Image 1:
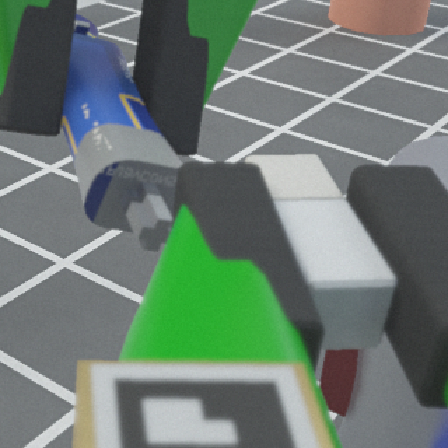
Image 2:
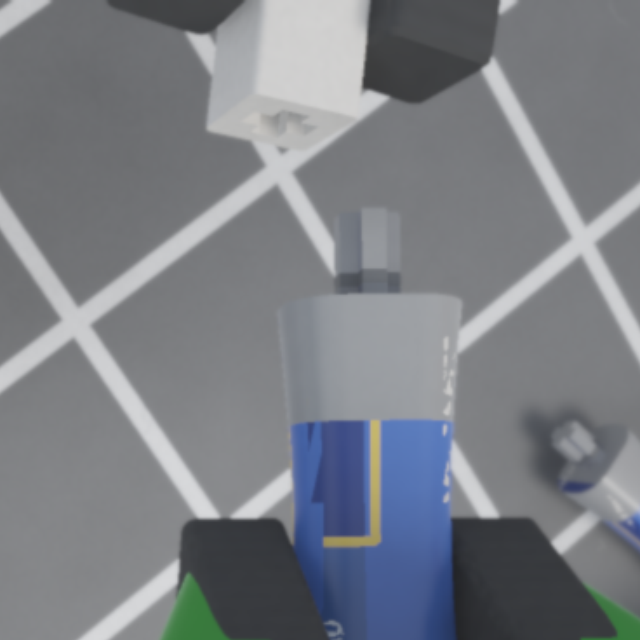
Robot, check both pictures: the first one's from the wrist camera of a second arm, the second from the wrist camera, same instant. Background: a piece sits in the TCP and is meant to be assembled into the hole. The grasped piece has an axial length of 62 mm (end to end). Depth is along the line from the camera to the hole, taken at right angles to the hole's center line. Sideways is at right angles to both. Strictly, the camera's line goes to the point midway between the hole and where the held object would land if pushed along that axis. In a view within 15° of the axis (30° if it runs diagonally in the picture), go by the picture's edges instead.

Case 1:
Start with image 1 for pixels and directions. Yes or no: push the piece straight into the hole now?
No. Swing the piece's tail end 5 deg right and 5 deg to the far side, pivoting on its tip. Twist it 17 deg clockwise, as seen from its tail end. Move the piece 15.7 mm right and 2.3 mm to the near side. Then guide it straight in.
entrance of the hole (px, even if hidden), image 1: (276, 187)
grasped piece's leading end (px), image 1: (158, 235)
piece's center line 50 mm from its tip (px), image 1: (75, 58)
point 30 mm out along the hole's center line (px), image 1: (218, 78)
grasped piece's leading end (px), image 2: (366, 215)
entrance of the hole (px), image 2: (279, 124)
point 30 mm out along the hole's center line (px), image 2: (237, 510)
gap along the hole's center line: 2.6 mm
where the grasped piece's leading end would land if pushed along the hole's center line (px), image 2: (369, 185)
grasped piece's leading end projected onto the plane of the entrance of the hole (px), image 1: (161, 247)
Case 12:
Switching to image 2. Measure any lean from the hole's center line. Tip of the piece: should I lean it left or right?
Right.
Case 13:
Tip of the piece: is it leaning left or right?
Left.
